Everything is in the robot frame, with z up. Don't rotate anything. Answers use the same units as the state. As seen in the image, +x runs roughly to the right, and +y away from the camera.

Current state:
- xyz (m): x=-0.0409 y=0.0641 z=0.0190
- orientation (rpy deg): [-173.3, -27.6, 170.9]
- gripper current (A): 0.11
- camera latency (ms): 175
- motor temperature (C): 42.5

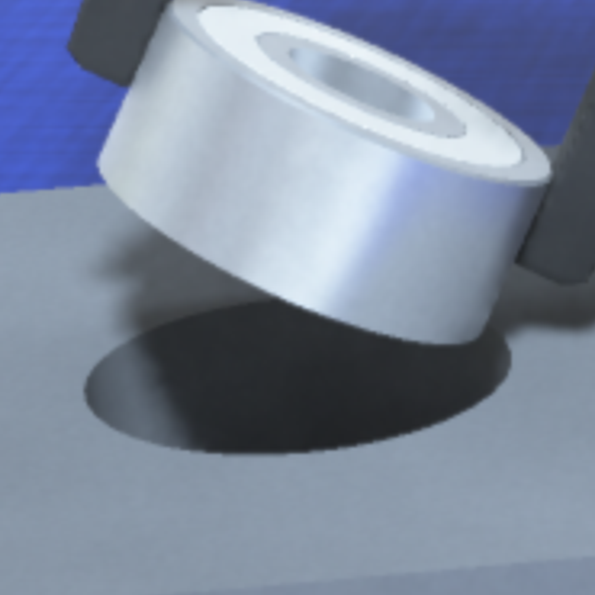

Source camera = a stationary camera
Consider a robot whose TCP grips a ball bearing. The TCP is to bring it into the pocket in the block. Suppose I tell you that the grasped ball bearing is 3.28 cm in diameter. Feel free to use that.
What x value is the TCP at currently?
-0.0409

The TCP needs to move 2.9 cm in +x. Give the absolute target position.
x=-0.0119 y=0.0641 z=0.0190

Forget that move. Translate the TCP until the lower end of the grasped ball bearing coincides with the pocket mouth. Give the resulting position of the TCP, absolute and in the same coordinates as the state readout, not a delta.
x=-0.0412 y=0.0612 z=0.0095
